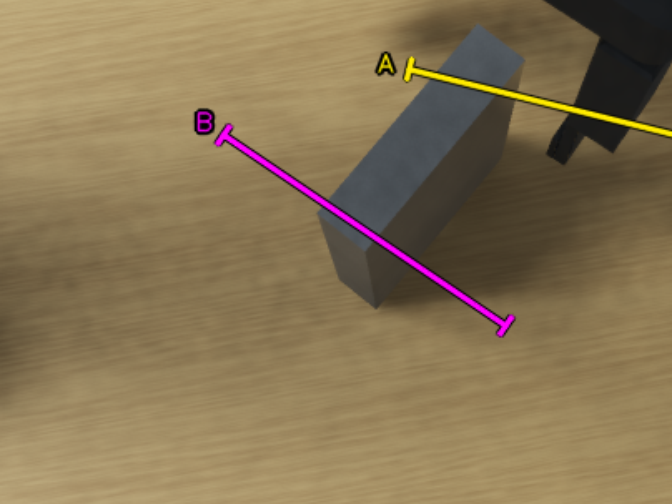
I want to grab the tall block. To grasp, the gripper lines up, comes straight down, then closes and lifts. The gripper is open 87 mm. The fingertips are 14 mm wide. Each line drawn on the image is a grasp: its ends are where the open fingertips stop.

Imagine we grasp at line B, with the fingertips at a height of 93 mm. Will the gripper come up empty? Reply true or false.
true
